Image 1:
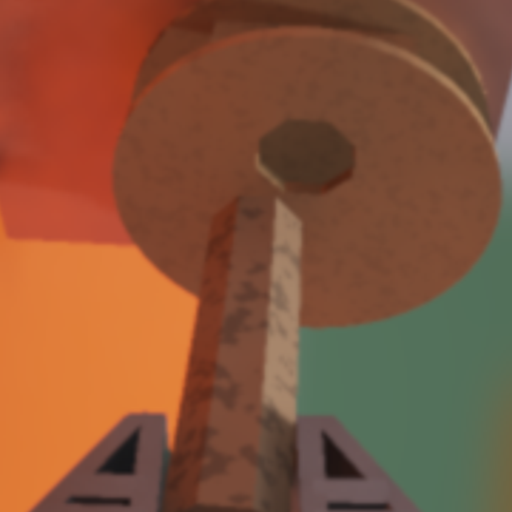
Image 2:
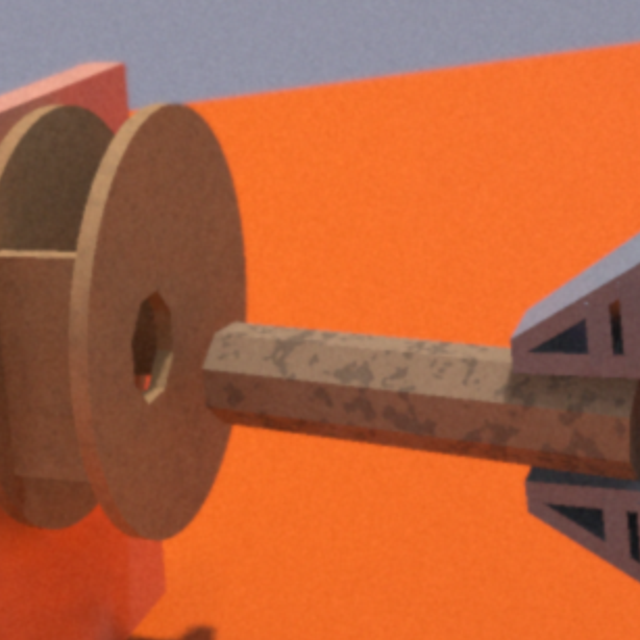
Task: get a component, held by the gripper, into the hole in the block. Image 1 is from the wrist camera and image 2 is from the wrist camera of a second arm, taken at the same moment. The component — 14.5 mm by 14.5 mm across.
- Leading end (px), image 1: [256, 234]
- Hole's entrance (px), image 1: [306, 158]
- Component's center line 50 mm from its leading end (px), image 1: [232, 460]
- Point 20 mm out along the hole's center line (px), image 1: [301, 245]
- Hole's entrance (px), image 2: [153, 346]
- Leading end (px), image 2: [229, 372]
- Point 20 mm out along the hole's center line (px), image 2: [283, 353]
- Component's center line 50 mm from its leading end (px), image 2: [548, 409]
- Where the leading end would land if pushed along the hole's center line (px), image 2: [181, 370]
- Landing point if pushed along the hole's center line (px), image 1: [259, 202]

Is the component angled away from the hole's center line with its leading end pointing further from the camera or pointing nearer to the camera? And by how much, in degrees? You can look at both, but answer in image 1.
Further, 11.8 degrees

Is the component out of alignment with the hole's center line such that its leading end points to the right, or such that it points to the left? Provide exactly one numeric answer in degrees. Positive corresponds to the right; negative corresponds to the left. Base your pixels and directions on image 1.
-1.0

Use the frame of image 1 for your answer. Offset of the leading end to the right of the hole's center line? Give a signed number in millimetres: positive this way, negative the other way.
-7.1

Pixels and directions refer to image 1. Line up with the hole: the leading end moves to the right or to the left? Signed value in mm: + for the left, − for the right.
-7.1

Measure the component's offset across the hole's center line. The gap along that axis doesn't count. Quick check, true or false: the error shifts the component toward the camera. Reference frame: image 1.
False

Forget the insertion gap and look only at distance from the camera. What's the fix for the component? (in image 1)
Move it toward the camera.
